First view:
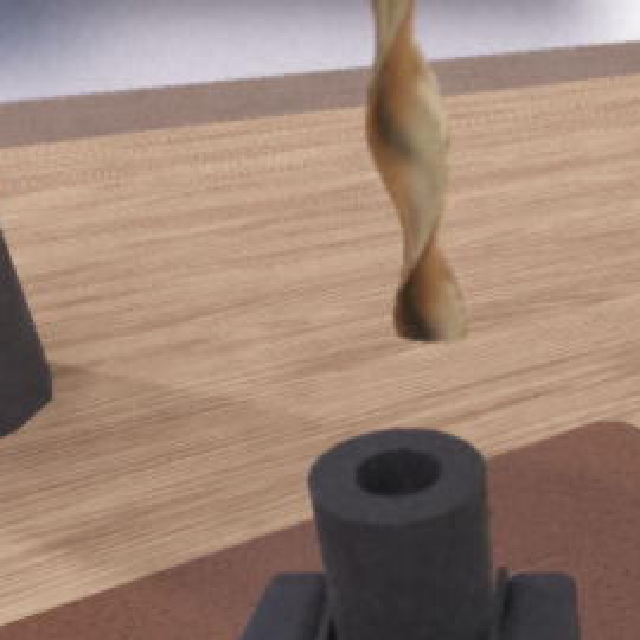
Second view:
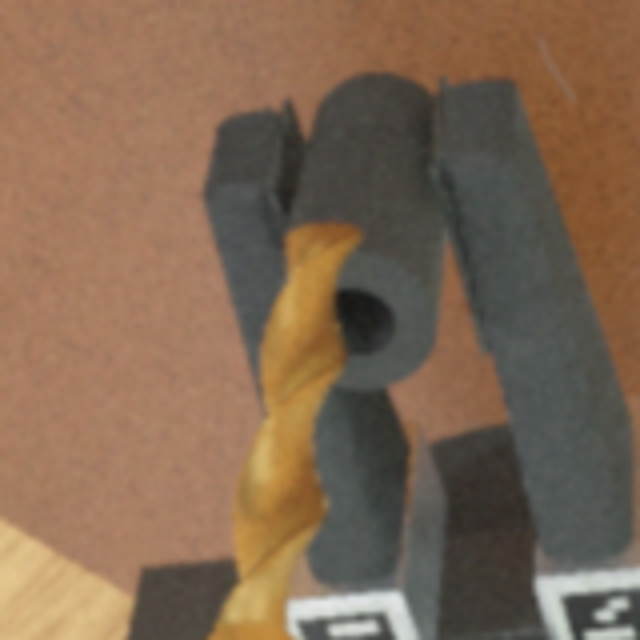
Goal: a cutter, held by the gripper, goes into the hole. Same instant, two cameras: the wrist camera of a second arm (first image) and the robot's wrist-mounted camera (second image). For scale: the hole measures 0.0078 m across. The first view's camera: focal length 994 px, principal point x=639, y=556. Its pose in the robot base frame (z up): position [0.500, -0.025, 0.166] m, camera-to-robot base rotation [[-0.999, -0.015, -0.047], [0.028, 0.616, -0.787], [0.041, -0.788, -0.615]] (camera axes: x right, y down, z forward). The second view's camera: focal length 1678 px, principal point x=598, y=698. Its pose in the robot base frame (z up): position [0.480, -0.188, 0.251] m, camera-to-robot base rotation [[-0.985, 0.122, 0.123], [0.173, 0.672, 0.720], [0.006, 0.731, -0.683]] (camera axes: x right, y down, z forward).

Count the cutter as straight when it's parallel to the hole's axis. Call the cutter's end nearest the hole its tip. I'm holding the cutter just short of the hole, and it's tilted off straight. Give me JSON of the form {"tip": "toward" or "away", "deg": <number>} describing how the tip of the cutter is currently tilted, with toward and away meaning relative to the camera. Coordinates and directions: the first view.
{"tip": "away", "deg": 4}

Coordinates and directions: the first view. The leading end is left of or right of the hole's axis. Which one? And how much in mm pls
Right, 4.4 mm

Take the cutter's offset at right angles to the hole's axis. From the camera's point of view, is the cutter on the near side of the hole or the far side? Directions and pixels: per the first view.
The far side.

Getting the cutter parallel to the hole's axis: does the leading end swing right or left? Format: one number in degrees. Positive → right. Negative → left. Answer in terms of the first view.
-1

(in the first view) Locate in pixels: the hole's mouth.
x=398, y=472

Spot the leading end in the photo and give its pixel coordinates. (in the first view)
x=431, y=334

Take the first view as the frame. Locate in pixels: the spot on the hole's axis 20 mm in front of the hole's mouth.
x=370, y=255

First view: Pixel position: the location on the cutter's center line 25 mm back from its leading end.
x=397, y=53

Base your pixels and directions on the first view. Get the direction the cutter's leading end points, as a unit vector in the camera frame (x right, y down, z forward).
[-0.03, 0.74, 0.67]

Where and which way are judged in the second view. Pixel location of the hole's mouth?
x=354, y=322

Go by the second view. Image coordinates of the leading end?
x=324, y=238

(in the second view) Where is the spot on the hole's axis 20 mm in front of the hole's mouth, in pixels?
x=333, y=455

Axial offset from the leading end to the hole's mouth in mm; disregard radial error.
7.1 mm

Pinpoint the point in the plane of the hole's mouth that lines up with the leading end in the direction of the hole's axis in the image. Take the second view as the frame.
x=332, y=195

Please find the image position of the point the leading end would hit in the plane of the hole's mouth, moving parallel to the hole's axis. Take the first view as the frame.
x=437, y=399
